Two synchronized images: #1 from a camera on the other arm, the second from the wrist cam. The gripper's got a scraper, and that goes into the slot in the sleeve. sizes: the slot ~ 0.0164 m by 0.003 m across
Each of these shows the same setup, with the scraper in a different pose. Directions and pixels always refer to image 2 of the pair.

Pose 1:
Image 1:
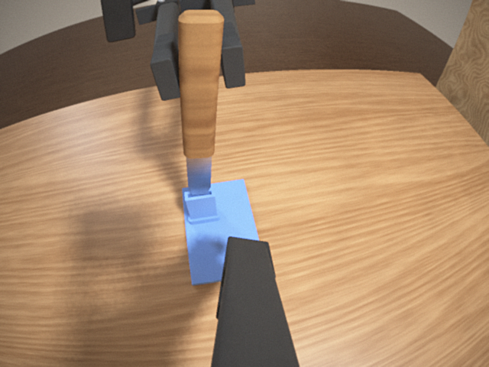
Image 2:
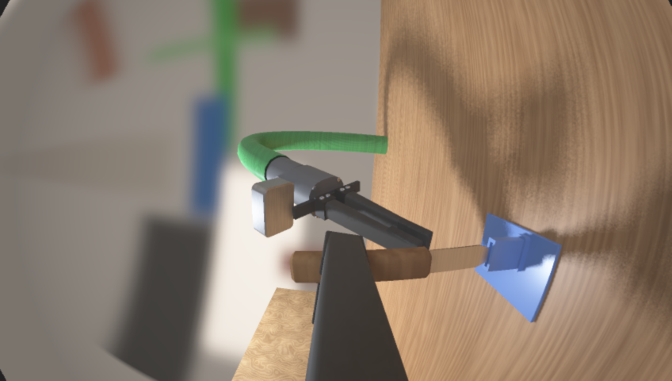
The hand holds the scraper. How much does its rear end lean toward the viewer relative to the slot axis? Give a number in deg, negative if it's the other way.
-3
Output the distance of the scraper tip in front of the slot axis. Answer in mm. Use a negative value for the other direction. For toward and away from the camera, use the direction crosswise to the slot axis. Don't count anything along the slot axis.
-0.2
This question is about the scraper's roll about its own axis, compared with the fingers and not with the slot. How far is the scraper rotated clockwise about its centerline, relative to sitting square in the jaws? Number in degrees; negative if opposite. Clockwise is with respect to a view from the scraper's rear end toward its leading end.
0
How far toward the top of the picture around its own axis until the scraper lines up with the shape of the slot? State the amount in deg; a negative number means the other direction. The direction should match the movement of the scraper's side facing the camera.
+2
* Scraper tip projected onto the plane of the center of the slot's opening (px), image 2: (488, 254)

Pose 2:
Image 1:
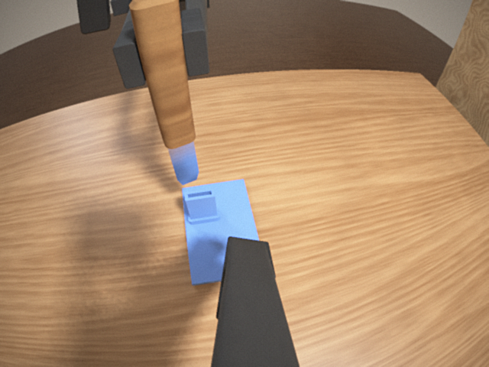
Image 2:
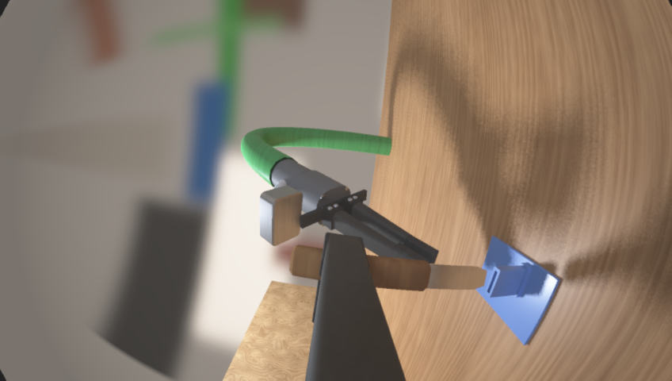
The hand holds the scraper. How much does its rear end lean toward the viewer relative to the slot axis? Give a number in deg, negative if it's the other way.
-3
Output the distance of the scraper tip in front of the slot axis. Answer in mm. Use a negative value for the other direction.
+5.5
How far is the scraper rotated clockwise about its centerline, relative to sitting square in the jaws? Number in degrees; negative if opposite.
-15
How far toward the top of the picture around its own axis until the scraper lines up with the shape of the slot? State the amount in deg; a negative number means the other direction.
-15
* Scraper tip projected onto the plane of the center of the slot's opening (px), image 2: (497, 277)
